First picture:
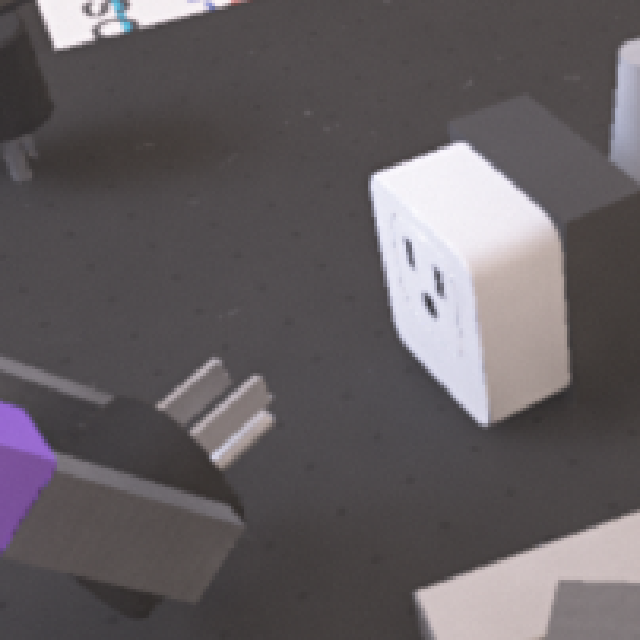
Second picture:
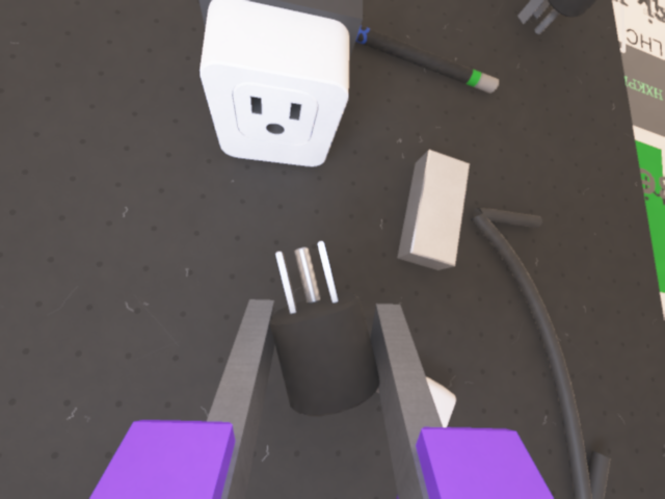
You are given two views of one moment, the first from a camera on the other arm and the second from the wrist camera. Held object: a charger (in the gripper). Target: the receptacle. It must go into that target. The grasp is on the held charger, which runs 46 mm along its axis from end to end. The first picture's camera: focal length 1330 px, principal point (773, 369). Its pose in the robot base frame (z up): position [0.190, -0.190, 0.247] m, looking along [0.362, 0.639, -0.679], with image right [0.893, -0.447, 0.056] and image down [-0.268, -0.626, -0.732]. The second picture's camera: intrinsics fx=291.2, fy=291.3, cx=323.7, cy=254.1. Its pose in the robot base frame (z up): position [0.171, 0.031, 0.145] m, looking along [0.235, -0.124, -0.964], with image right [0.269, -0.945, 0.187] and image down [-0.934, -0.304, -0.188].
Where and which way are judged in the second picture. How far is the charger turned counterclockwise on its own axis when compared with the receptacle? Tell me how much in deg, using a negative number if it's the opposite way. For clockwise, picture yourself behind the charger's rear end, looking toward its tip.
9
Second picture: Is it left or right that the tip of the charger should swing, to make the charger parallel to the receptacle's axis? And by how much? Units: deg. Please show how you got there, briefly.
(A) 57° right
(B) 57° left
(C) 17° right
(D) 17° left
Tip at (300, 247)
30 mm back along its center line: (322, 338)
If it were straight, that would be at (295, 344)
The difference has a component of 28.3 px right
At about 3.2 px/mm, that's 28.3 / 3.2 = 8.8 mm
Its rear end leans asin(8.8 / 30) = 17° that way, so its tip points left
=> C
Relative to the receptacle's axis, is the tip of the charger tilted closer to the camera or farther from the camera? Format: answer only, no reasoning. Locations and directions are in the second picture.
Closer
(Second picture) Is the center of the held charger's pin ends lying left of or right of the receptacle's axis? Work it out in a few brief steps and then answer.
Tip at (300, 247), receptacle at (275, 118)
Gap along the axis ≈ 45.4 mm
Pushed straight in, it lands at (306, 122)
Its miss has a component of 31.2 px right
Scale that way ≈ 2.89 px/mm
Offset = 31.2 / 2.89 = 10.8 mm
=> Right
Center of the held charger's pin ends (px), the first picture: (255, 395)
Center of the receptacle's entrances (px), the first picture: (426, 285)
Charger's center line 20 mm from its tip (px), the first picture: (179, 463)
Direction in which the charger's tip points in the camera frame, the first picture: [0.53, -0.64, 0.55]
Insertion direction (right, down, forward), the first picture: [0.76, -0.41, 0.51]
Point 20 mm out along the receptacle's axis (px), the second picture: (271, 171)
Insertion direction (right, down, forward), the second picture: [0.03, -0.98, 0.20]
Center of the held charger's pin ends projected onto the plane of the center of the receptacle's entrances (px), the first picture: (451, 309)
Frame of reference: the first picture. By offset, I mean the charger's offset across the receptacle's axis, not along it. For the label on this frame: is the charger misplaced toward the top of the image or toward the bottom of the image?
Bottom
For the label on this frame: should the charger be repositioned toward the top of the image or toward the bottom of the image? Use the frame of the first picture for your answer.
Top
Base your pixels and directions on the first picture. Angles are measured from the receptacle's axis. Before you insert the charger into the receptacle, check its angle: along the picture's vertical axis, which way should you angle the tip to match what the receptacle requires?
Down
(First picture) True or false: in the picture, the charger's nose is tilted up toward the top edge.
True
